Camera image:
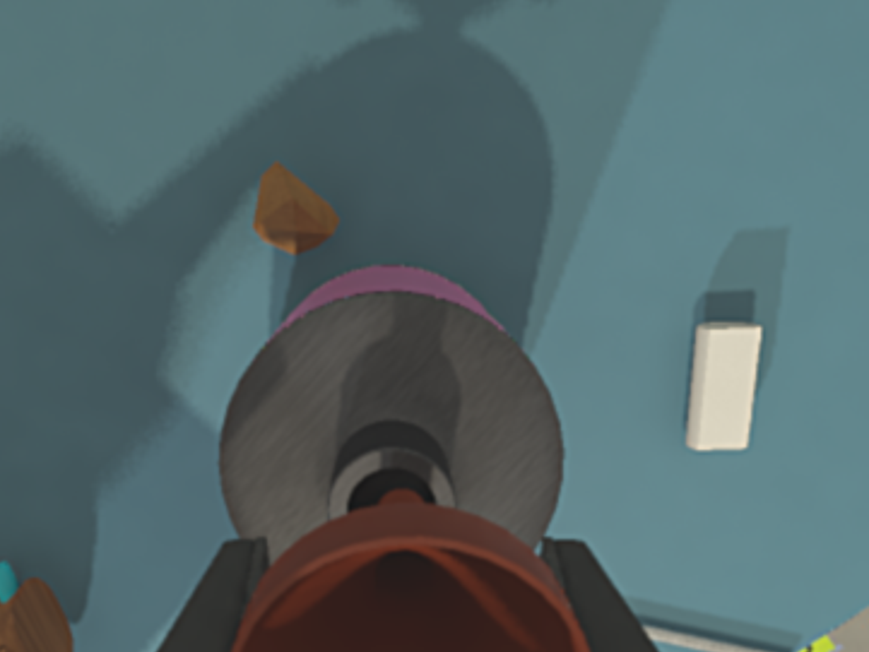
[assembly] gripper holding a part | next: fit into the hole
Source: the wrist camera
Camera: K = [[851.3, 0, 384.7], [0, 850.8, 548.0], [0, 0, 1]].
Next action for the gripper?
It's lined up and straight, so guide it straight in.
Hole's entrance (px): (392, 511)
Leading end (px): (401, 512)
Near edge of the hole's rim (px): (390, 467)
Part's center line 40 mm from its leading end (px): (406, 619)
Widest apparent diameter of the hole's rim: 92 px
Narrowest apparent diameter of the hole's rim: 86 px
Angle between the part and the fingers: 18°
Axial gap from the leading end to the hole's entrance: 2.2 mm
